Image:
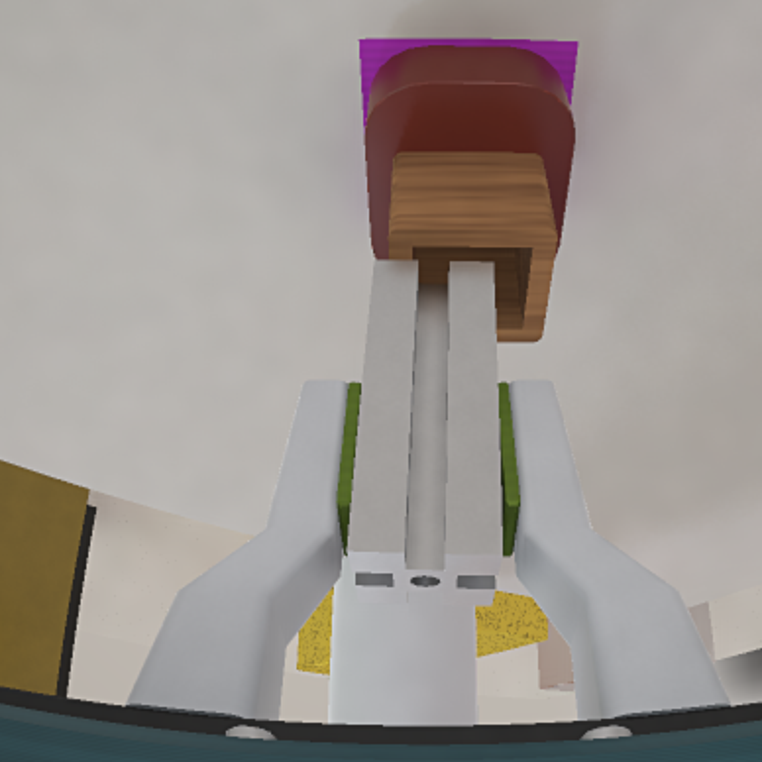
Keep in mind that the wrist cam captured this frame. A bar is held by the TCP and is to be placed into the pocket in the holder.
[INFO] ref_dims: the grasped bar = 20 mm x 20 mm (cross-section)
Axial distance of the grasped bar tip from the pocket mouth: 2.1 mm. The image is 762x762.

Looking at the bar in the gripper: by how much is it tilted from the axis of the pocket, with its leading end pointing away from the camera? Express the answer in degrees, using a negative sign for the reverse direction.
-3
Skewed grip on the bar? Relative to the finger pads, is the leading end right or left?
right
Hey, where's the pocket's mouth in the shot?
(470, 290)
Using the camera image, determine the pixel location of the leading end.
(433, 300)
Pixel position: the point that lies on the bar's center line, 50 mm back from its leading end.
(425, 567)
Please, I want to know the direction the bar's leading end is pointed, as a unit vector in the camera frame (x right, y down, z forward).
[0.03, -0.77, 0.64]
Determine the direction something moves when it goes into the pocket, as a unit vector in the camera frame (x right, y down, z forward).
[0.00, -0.73, 0.68]
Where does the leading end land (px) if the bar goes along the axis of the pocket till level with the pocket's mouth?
(433, 292)
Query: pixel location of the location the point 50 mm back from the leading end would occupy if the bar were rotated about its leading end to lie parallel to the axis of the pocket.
(435, 560)
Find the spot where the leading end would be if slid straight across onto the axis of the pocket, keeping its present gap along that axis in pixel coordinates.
(471, 298)
